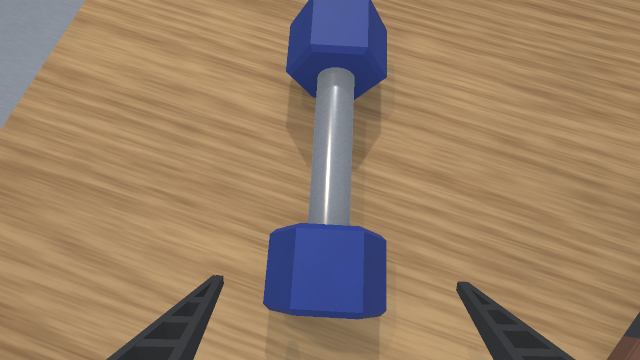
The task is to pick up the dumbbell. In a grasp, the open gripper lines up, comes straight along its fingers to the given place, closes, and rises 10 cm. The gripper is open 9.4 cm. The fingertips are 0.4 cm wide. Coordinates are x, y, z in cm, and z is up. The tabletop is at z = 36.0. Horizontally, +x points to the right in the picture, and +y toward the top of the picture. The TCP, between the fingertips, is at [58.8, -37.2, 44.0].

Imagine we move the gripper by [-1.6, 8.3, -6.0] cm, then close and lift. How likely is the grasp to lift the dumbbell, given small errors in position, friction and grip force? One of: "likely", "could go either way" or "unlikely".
likely

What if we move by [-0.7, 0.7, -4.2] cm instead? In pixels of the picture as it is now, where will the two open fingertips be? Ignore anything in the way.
[232, 266] and [411, 271]

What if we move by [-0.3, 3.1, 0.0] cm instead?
[221, 205] and [441, 211]

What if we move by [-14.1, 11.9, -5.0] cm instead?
[35, 85] and [184, 89]

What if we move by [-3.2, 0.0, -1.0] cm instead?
[153, 280] and [373, 285]

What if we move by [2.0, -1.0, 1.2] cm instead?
[267, 309] and [528, 315]

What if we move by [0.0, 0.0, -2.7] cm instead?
[237, 280] and [435, 285]

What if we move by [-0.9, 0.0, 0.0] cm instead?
[201, 279] and [434, 285]

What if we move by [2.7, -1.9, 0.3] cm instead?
[288, 332] and [536, 338]
